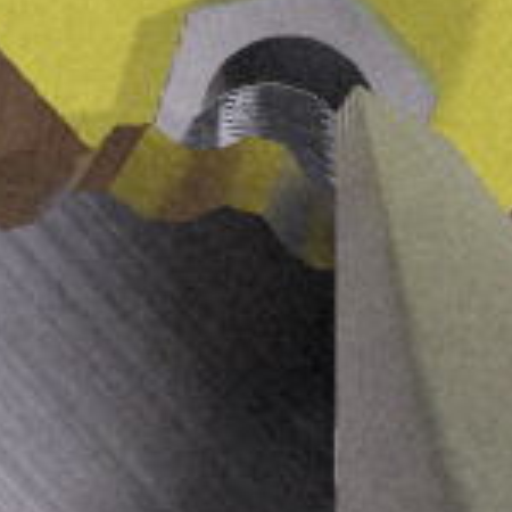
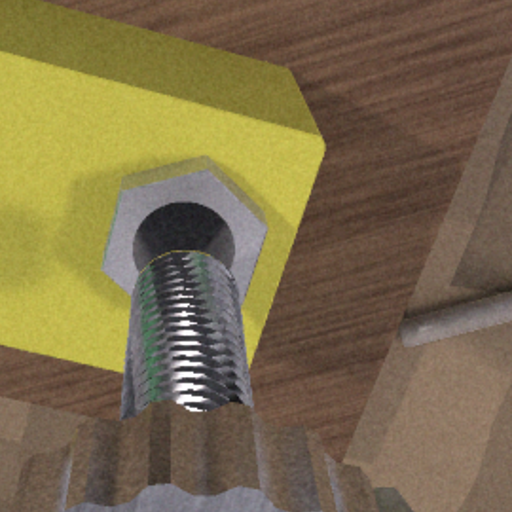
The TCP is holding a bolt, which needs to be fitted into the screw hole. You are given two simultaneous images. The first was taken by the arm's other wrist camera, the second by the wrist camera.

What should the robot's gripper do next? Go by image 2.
It's lined up and straight, so guide it straight in.
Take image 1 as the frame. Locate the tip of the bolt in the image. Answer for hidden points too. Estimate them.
[269, 171]
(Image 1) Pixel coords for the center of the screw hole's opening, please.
[289, 122]
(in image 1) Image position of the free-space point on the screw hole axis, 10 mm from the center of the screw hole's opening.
[281, 145]
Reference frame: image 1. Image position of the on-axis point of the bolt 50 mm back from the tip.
[214, 344]
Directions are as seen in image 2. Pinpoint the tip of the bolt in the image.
[185, 296]
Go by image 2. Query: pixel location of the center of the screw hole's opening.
[183, 250]
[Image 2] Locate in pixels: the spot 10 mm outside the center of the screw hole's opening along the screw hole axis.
[184, 270]
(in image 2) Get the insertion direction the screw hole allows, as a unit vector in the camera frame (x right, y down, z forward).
[0.00, -0.45, 0.89]
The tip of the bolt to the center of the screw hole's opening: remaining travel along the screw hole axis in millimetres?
21 mm
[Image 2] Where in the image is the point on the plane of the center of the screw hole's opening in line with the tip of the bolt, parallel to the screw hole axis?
[183, 251]
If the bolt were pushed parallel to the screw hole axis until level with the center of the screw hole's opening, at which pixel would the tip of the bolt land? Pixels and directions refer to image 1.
[286, 121]
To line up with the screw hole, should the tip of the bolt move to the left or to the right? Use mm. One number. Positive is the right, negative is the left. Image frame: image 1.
0
